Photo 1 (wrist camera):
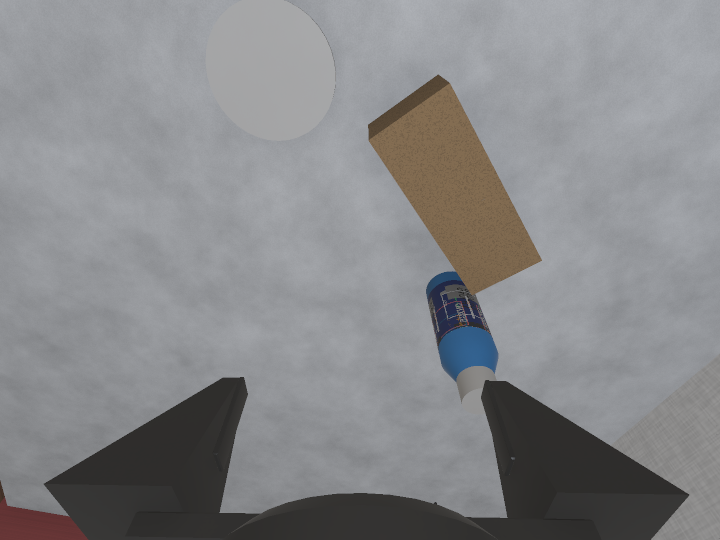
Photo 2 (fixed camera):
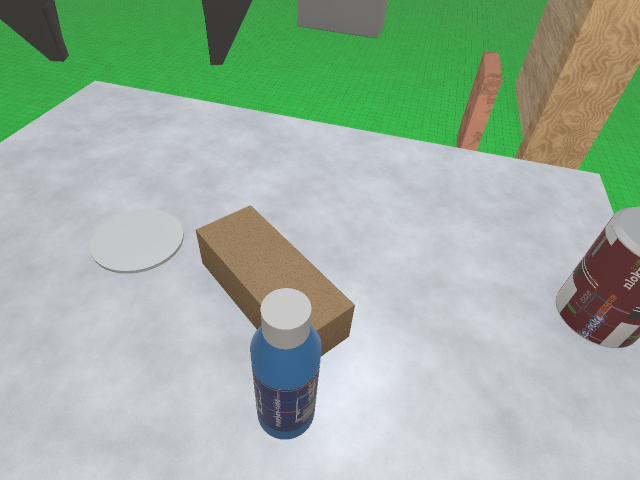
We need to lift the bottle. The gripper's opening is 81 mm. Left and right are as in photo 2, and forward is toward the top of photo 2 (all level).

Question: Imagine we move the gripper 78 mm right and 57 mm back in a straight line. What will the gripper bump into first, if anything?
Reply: Nothing
